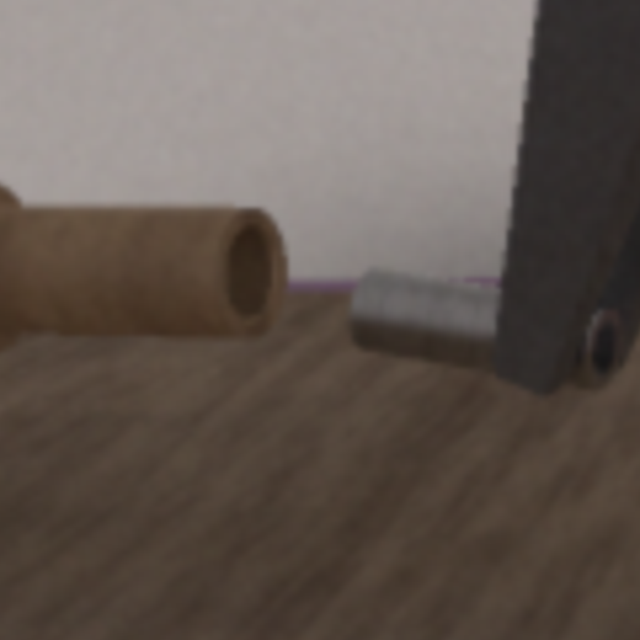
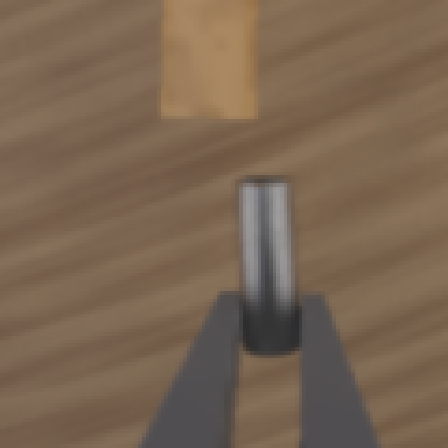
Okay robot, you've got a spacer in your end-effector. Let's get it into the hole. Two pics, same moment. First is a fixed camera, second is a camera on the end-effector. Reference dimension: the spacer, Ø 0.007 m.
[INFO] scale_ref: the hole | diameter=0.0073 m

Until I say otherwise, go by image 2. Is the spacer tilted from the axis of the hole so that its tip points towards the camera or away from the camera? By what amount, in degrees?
Towards, 8°
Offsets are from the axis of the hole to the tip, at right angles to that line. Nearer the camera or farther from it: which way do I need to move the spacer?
Nearer the camera.
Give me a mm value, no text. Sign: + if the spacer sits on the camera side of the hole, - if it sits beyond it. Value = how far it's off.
-3.1
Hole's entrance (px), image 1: (252, 273)
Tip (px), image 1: (370, 308)
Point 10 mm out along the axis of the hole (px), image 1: (356, 274)
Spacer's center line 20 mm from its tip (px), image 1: (586, 346)
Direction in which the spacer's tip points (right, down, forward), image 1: [-0.90, -0.17, 0.39]
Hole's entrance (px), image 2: (208, 118)
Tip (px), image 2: (263, 180)
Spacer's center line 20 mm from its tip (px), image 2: (271, 336)
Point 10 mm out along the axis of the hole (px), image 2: (206, 203)
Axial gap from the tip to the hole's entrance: 7.3 mm
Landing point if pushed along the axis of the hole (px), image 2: (264, 119)
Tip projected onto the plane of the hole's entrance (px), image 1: (295, 307)
